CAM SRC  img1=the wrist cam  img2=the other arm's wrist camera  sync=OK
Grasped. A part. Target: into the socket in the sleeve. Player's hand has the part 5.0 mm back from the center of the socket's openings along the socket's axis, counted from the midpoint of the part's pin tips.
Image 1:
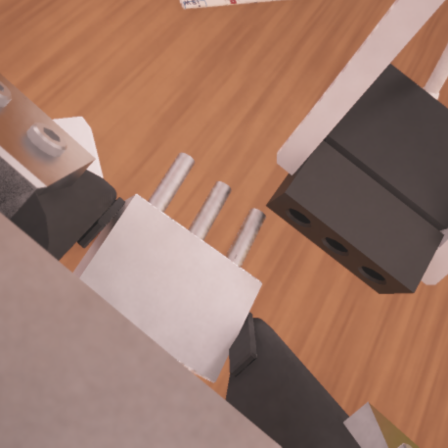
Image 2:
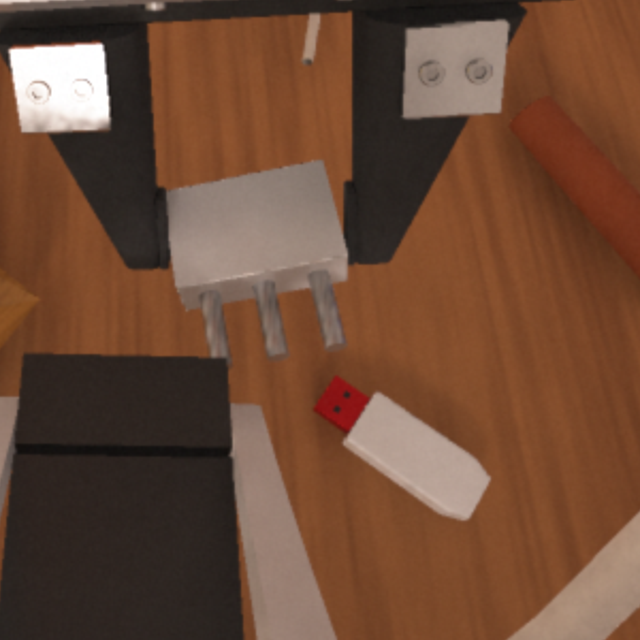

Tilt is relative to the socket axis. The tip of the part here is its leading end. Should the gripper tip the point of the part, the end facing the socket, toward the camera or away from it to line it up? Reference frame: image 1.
Toward the camera

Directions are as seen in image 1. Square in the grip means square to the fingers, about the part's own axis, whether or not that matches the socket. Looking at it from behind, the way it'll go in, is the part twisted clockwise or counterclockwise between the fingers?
clockwise

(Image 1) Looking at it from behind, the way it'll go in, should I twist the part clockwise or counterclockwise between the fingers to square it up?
counterclockwise

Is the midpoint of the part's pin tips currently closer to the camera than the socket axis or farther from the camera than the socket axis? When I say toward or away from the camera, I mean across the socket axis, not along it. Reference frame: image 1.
Closer

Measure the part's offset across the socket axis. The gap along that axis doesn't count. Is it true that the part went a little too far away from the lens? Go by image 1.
No

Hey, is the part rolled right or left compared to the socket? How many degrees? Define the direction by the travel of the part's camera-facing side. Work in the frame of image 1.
Right, 14°

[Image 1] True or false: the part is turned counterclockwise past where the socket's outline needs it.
False

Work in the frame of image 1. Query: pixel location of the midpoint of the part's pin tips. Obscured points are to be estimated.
[223, 186]

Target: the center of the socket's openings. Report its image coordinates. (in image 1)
[335, 246]

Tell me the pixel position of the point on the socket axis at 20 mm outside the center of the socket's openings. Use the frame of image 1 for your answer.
[294, 312]

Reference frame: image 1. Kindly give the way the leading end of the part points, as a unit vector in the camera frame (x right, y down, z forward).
[0.46, -0.79, 0.41]

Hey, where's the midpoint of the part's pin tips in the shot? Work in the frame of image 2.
[278, 357]

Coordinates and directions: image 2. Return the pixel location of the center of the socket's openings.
[124, 372]

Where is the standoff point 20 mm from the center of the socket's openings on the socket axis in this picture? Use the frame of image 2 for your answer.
[126, 285]

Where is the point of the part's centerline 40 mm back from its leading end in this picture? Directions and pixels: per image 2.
[245, 194]

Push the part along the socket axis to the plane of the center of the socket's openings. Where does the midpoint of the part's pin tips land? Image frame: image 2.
[280, 380]

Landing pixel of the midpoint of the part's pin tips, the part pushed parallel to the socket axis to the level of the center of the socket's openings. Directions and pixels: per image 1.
[234, 172]

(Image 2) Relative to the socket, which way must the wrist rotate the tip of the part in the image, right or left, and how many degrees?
Left, 6 degrees

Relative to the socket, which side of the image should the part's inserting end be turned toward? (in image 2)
Left
